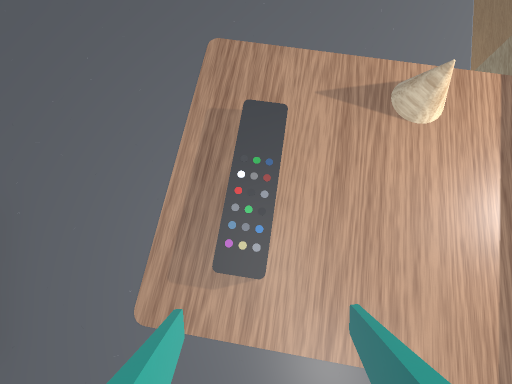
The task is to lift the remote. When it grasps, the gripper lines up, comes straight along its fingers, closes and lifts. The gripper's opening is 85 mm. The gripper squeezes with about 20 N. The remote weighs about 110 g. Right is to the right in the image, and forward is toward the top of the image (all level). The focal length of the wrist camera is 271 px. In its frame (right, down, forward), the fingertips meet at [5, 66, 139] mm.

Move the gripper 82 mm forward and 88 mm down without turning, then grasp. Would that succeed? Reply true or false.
true

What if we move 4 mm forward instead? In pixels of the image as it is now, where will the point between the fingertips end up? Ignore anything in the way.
[266, 311]

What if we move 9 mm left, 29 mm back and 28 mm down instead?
[250, 368]
